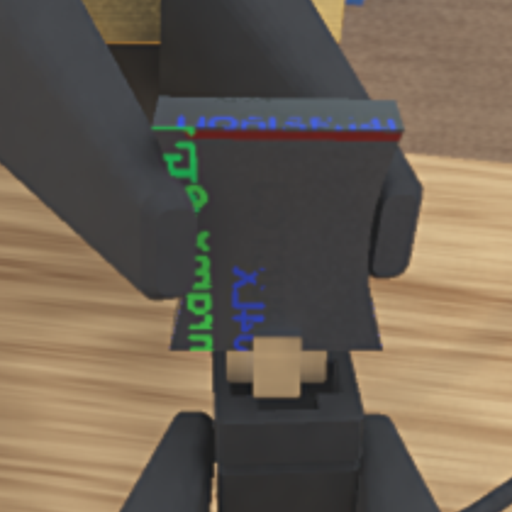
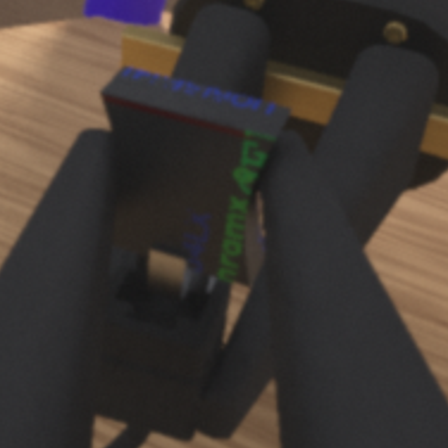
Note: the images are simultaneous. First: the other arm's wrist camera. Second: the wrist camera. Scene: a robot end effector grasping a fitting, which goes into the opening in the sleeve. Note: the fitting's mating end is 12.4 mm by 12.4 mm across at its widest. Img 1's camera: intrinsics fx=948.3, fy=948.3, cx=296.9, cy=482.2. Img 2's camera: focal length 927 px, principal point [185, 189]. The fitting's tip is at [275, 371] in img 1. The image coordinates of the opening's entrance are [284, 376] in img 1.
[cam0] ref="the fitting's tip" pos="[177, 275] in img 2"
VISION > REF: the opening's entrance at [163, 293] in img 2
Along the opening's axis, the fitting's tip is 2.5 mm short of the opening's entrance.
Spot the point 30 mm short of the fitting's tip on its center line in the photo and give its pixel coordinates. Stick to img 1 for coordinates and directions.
[278, 140]
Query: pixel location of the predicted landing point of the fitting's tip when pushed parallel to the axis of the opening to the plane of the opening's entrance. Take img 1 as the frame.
[275, 387]
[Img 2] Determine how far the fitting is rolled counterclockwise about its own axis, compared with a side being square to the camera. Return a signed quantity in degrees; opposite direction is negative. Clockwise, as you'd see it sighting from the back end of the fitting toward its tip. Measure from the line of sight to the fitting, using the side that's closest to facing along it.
-17
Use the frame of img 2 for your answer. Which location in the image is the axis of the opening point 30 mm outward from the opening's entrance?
[177, 138]
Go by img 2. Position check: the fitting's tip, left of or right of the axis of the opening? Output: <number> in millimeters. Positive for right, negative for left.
2.0
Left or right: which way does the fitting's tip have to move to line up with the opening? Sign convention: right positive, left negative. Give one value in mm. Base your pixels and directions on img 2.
-2.0
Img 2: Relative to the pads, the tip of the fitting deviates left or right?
Left
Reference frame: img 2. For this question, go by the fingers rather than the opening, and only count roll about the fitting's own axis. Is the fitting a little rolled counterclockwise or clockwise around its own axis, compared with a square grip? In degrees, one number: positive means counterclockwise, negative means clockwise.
-20
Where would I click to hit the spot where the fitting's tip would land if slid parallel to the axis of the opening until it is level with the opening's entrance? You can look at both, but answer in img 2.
[176, 287]
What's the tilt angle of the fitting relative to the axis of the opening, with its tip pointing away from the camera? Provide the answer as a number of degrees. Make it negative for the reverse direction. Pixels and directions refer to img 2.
0
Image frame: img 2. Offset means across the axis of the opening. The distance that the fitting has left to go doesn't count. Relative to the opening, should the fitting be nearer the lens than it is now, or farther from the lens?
Nearer
